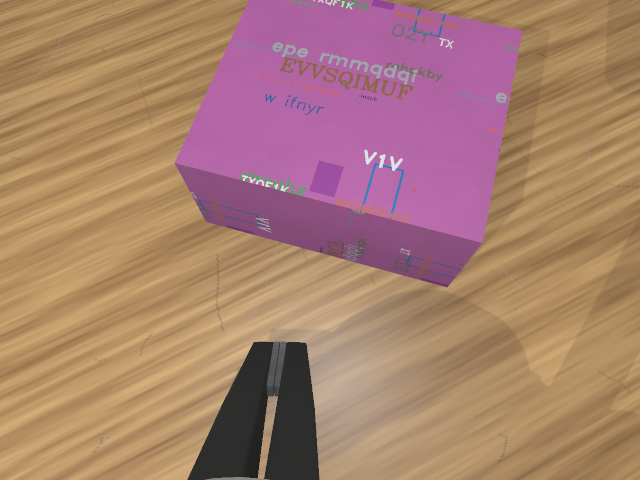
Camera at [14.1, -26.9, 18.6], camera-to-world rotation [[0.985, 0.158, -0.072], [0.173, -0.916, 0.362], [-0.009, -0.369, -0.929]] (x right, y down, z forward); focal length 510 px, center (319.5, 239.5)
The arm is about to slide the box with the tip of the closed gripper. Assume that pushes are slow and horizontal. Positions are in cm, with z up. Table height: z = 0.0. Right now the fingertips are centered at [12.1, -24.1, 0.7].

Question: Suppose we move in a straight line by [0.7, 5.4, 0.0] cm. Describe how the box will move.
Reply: It slides along with almost no turn.
